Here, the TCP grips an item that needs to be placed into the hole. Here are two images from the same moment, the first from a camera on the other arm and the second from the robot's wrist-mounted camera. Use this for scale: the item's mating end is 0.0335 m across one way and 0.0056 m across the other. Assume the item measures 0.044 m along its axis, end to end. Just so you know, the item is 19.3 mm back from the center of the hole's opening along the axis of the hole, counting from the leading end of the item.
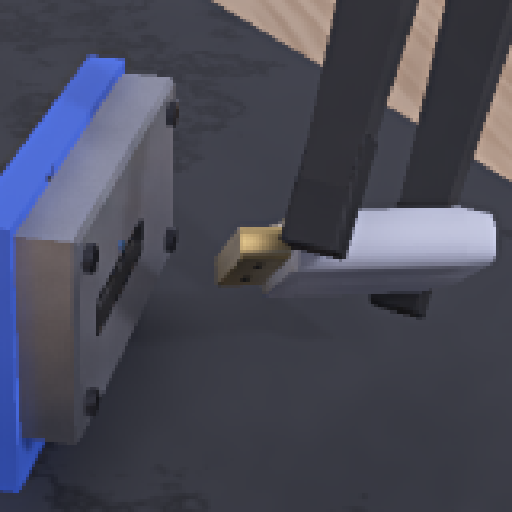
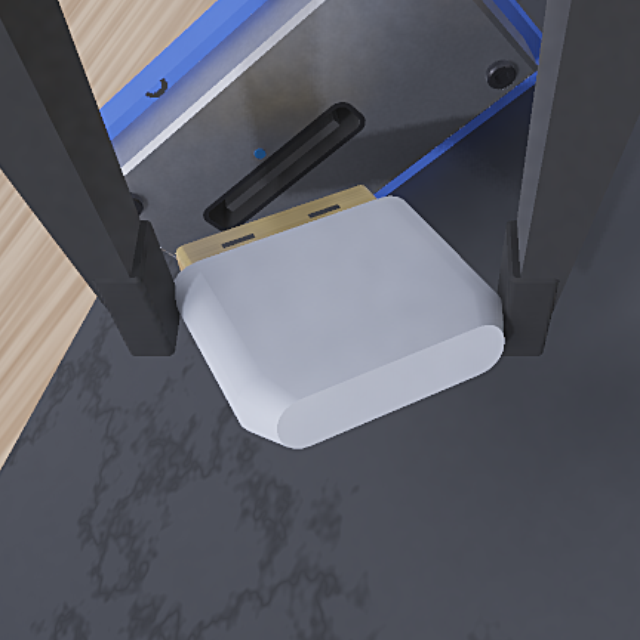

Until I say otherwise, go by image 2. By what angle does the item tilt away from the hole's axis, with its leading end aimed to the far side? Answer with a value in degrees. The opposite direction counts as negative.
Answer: +10

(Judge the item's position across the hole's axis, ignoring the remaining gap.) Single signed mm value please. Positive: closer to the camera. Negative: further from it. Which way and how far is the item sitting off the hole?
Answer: 5

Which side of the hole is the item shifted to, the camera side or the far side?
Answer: The camera side, 5 mm.

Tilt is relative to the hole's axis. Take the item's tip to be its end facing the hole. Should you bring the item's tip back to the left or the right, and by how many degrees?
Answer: The right, 15°

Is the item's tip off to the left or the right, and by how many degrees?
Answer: The left, 15°

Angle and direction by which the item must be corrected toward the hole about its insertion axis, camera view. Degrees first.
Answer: 36° counterclockwise

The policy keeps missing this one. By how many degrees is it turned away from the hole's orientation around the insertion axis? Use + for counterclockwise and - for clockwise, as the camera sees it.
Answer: -36°

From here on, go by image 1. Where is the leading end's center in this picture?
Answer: [227, 258]

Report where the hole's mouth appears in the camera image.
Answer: [120, 274]

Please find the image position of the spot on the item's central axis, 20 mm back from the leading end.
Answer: [338, 254]

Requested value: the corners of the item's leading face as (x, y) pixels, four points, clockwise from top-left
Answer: [239, 225], [241, 258], [216, 287], [214, 257]

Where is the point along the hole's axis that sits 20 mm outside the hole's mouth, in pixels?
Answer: [230, 286]

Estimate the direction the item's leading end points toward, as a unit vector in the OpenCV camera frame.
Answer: [-1.00, 0.03, -0.04]

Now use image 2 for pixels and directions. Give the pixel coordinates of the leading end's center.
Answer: [275, 228]

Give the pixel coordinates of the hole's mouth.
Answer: [282, 170]

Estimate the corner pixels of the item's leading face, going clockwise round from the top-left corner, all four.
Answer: [173, 247], [365, 182], [369, 210], [181, 275]

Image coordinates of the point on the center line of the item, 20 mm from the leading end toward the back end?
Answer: [323, 291]

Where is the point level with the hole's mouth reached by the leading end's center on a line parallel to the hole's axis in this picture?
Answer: [260, 153]

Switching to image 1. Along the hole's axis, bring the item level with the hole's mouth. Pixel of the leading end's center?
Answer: [120, 246]
